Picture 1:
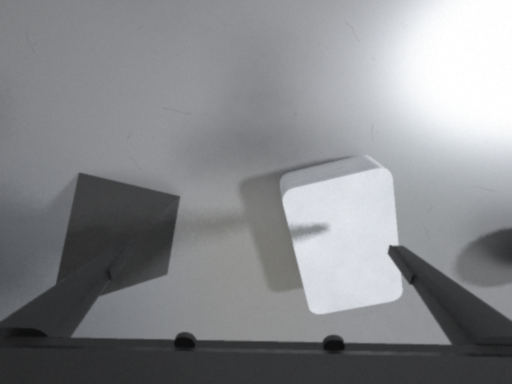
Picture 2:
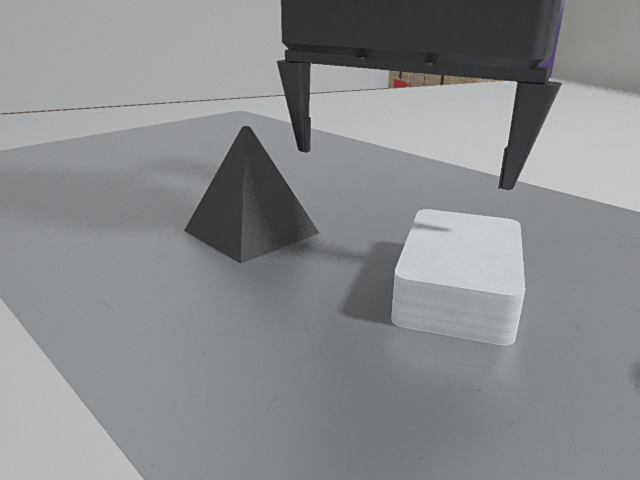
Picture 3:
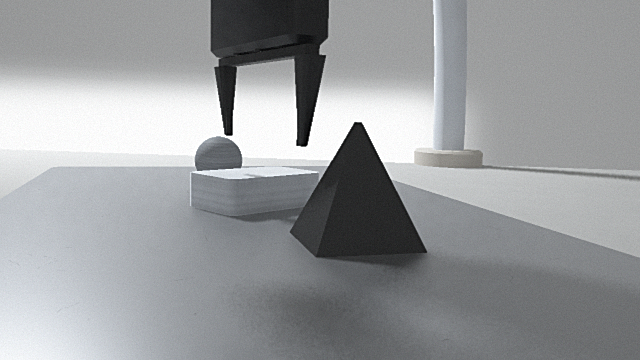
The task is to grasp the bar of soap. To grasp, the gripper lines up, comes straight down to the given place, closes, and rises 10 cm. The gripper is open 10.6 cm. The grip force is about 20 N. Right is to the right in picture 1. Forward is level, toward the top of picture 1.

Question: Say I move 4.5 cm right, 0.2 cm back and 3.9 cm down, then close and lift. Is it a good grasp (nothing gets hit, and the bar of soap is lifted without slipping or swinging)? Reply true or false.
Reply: true
